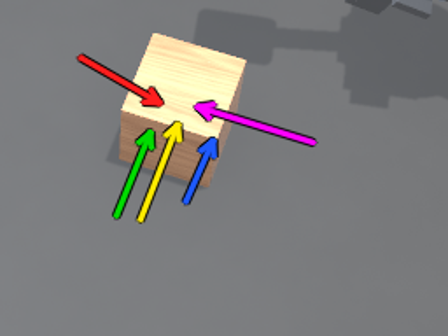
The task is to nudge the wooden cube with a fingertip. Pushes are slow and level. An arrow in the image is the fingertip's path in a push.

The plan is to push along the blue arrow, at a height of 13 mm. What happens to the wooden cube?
It slides, and turns counterclockwise by about 45° (seen from above).
